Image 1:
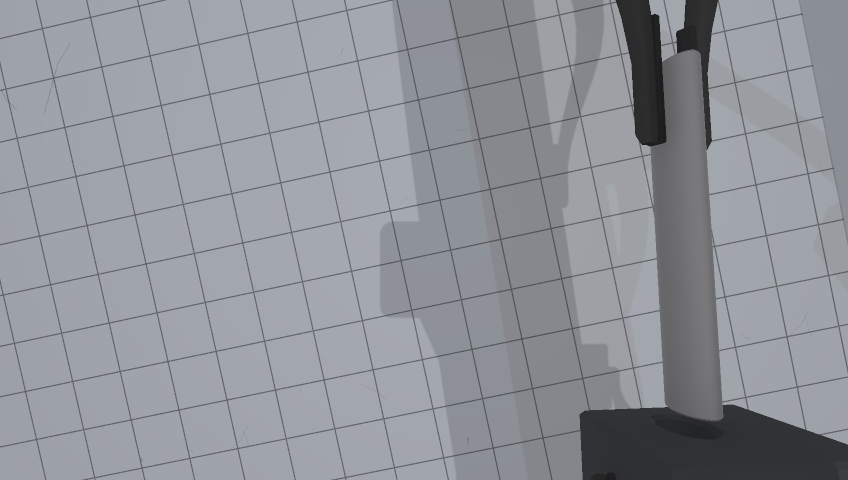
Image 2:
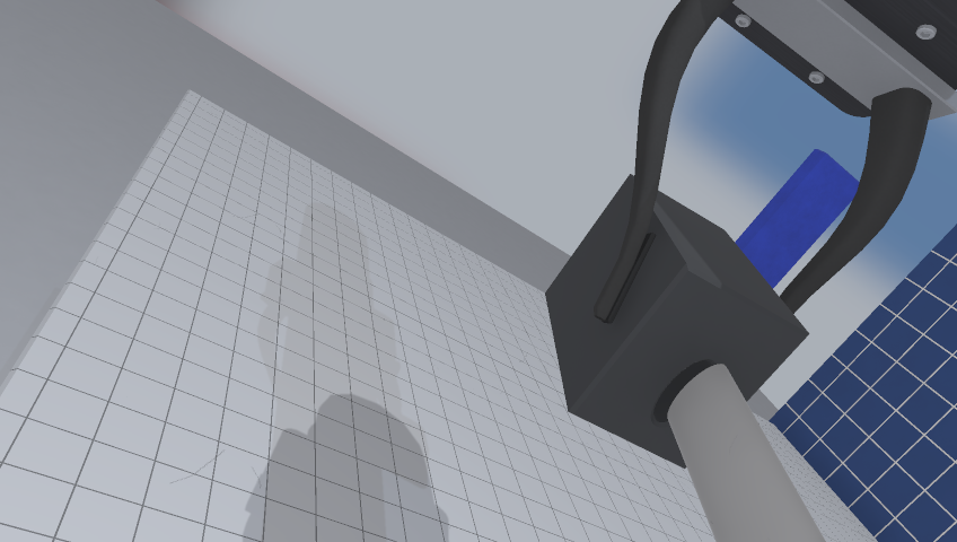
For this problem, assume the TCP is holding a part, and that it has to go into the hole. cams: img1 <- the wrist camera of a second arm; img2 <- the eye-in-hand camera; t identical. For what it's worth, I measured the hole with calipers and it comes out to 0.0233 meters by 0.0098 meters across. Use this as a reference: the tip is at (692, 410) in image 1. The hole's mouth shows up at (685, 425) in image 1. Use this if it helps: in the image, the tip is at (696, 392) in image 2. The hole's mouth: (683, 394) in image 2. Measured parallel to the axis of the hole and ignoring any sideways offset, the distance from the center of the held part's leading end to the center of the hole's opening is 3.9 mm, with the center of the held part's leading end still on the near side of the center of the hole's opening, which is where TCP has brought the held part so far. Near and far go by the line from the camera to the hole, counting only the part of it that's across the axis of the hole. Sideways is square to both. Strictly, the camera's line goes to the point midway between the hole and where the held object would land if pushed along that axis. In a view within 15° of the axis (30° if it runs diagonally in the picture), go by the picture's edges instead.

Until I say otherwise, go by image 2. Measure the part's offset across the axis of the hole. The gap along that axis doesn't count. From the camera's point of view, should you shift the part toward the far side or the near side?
The far side
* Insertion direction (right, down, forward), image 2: [-0.01, -0.44, 0.90]
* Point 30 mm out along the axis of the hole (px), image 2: (718, 470)
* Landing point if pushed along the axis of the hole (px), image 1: (693, 429)
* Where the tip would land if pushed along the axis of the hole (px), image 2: (692, 384)

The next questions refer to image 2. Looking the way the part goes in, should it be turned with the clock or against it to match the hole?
Against it

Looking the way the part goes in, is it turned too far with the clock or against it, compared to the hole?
With it
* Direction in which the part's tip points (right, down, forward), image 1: [0.03, 1.00, -0.07]
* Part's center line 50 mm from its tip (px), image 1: (678, 183)

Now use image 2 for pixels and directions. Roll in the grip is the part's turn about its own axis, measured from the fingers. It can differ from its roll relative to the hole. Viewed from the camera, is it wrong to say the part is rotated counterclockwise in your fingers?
Yes

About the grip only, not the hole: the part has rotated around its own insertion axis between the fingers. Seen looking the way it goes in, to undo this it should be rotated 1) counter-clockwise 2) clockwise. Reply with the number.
1

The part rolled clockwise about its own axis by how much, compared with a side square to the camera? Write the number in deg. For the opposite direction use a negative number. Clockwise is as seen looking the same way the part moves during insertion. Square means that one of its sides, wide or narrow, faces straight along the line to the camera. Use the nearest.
-29
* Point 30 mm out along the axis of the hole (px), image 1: (677, 290)
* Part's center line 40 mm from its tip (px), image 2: (748, 503)

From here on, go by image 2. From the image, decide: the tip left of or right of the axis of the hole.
Right

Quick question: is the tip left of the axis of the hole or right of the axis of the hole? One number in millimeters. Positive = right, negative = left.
3.1
